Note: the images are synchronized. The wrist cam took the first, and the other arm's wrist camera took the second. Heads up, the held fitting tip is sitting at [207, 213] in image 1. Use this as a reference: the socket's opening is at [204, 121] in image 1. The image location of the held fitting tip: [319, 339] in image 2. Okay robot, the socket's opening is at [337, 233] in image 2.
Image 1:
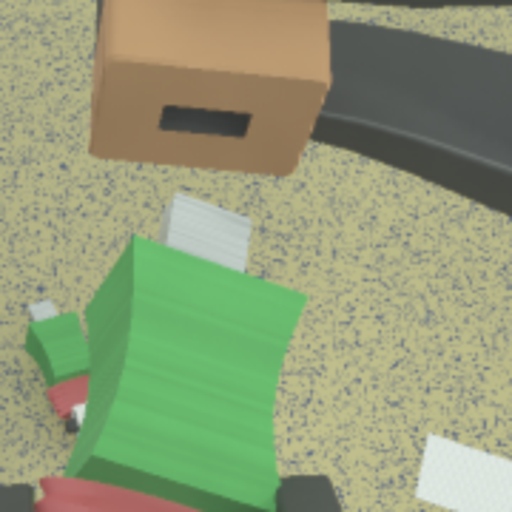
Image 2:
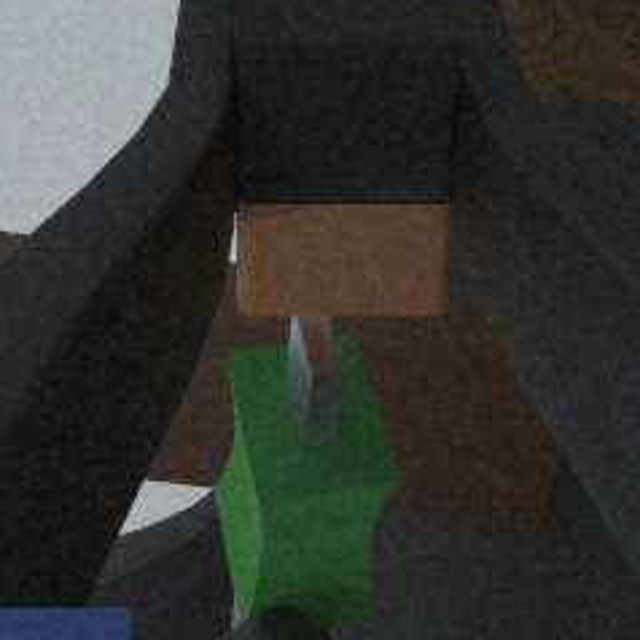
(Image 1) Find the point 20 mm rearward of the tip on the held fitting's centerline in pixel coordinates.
[178, 399]
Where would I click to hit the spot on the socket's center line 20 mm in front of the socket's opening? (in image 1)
[203, 302]
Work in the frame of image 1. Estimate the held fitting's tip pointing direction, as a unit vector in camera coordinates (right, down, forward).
[0.17, -0.81, 0.56]
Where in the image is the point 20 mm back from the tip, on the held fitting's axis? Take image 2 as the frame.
[300, 481]
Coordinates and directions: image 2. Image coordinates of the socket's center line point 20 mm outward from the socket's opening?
[333, 411]
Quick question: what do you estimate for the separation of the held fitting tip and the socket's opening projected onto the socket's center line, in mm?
11.5 mm
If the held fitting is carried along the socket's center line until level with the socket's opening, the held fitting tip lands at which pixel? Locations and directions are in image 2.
[320, 233]
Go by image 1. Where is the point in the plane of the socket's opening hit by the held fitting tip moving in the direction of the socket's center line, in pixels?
[208, 112]
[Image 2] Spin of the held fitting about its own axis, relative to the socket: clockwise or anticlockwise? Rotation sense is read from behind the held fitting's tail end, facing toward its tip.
Clockwise
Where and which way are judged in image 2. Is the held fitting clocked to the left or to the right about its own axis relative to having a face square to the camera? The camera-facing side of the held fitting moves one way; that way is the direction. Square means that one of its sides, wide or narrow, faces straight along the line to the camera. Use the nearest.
Right
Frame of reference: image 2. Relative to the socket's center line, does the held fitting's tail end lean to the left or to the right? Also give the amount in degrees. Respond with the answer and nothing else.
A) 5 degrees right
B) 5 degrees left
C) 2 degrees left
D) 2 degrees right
B
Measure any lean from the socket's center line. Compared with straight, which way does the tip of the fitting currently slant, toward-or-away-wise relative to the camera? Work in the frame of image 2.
Toward the camera
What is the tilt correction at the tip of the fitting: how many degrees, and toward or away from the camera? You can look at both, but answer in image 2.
7° away from the camera
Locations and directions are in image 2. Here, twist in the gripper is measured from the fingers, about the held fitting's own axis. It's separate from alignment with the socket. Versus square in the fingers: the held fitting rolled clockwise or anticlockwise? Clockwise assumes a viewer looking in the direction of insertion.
Clockwise
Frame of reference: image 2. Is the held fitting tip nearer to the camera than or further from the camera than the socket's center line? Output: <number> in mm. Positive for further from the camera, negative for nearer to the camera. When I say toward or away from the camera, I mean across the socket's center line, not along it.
-0.1
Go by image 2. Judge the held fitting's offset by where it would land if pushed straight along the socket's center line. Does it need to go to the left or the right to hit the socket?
right
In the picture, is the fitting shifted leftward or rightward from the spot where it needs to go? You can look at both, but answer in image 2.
It's shifted leftward.
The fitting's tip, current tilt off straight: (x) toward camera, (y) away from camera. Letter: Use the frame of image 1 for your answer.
y
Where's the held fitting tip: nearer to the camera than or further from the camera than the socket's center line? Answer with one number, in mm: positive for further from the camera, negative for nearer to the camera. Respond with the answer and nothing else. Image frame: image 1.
-1.4
